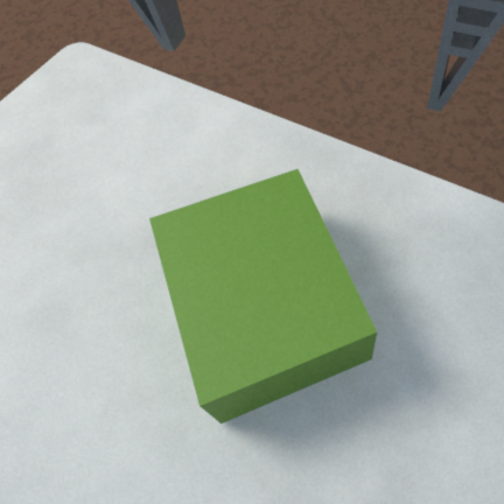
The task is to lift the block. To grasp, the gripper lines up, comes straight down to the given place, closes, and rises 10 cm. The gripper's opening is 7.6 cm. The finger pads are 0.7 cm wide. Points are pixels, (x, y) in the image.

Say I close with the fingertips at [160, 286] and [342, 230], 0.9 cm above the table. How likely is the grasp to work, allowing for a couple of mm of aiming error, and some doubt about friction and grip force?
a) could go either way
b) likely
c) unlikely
b
